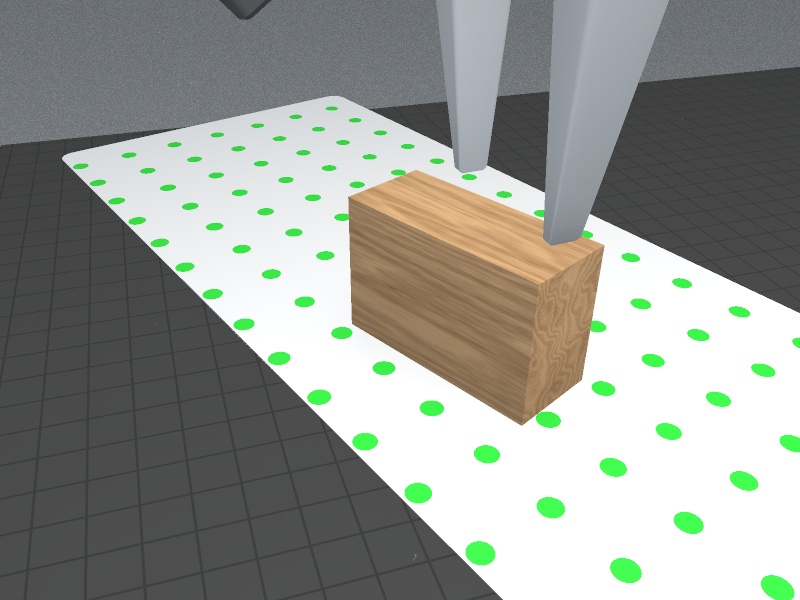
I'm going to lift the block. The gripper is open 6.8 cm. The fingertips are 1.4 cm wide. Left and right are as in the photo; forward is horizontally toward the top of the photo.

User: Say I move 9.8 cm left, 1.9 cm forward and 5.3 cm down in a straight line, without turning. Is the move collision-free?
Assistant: No
